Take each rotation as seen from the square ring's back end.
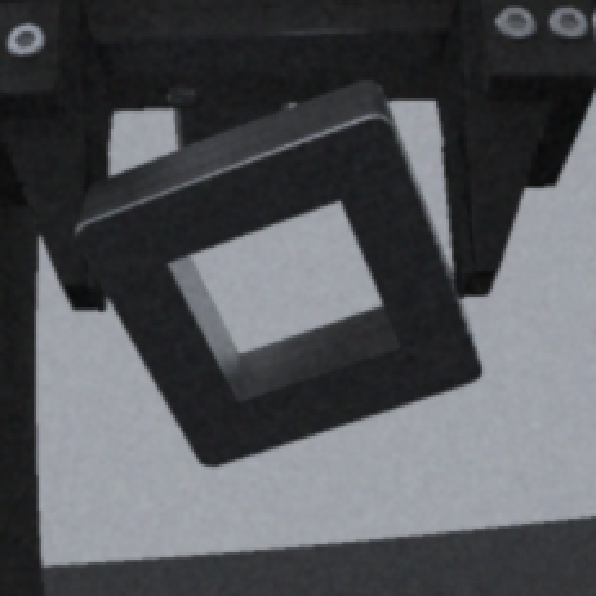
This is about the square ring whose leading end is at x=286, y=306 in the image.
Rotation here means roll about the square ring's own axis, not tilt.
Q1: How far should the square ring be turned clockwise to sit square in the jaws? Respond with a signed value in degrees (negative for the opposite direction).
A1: -20
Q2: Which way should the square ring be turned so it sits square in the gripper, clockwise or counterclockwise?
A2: counterclockwise
